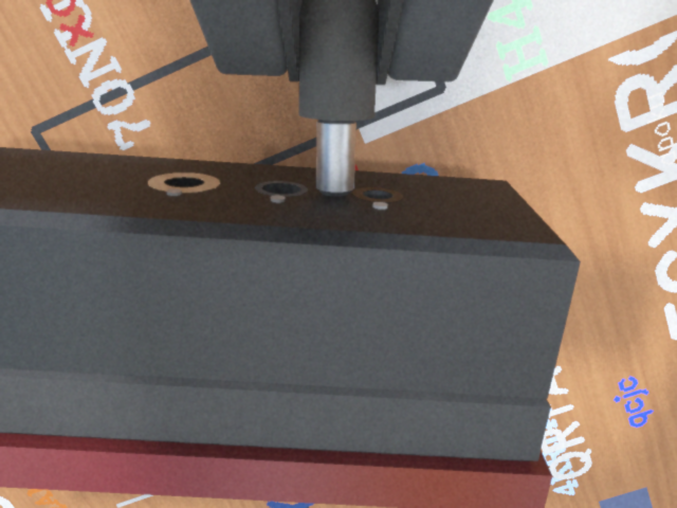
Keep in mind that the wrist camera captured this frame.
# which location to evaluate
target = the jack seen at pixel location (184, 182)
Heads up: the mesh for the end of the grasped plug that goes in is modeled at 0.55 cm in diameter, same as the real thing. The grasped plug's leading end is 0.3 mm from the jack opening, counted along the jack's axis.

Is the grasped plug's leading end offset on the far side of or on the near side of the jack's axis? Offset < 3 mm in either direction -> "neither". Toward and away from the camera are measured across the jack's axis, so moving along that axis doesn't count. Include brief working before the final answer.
Leading end at [334, 193], jack at [184, 182]
Gap along the axis ≈ 0.3 mm
Pushed straight in, it lands at [334, 195]
Its miss has a component of 8.2 px to the near side
Scale that way ≈ 1.97 px/mm
Offset = 8.2 / 1.97 = 4.2 mm
=> Near side
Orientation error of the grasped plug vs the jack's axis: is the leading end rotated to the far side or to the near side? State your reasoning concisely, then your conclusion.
Leading end at [334, 193]
20 mm back along its center line: [338, 47]
If it were straight, that would be at [344, 48]
The difference has a component of 1.2 px to the far side
At about 1.06 px/mm, that's 1.2 / 1.06 = 1.1 mm
Its rear end leans asin(1.1 / 20) = 3° that way, so its leading end points to the near side
=> Near side
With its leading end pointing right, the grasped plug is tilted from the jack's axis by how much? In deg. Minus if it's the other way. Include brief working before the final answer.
Leading end at [334, 193]
20 mm back along its center line: [338, 47]
If it were straight, that would be at [344, 48]
The difference has a component of 4.8 px left
At about 7.44 px/mm, that's 4.8 / 7.44 = 0.6 mm
Its rear end leans asin(0.6 / 20) = 2° that way, so its leading end points right
=> 2
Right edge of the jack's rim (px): [204, 182]
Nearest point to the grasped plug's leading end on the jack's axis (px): [184, 180]
